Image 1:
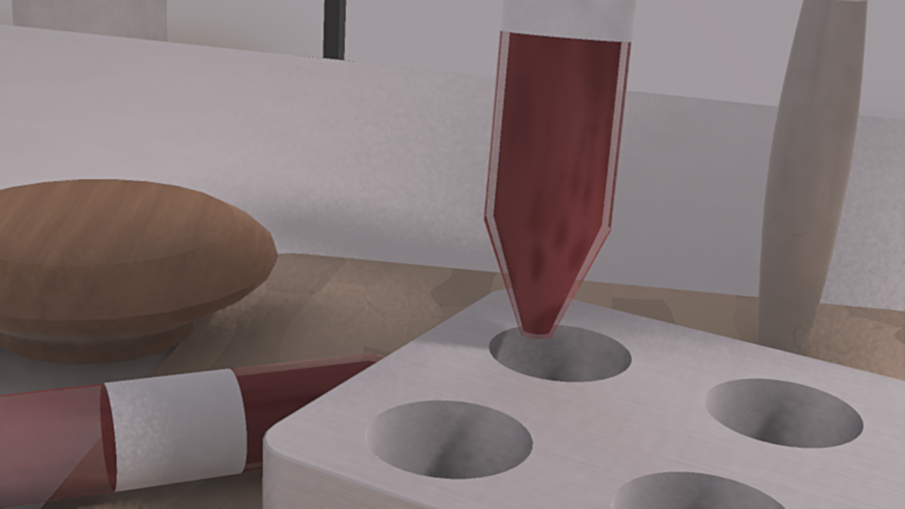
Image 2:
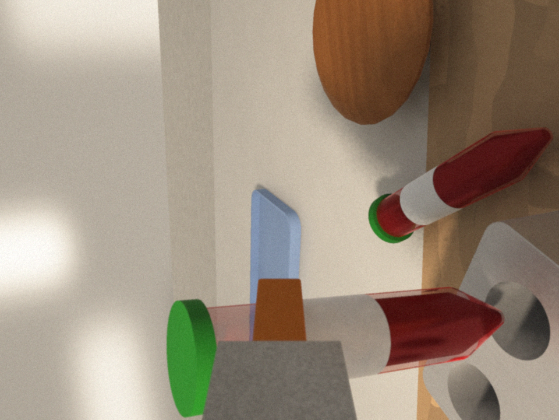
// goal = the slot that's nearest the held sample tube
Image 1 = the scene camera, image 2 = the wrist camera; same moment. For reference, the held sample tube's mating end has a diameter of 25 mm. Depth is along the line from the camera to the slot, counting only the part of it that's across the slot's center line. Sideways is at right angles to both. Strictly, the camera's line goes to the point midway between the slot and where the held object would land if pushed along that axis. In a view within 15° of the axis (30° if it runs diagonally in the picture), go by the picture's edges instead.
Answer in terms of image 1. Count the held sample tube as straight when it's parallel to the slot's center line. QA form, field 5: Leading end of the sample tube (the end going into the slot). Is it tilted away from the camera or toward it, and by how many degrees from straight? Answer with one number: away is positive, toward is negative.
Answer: -8°
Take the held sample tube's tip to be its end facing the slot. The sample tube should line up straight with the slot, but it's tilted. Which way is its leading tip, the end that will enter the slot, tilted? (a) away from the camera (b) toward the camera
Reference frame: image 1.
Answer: b
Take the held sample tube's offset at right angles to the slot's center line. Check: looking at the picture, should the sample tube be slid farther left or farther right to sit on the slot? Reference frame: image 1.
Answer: Farther right
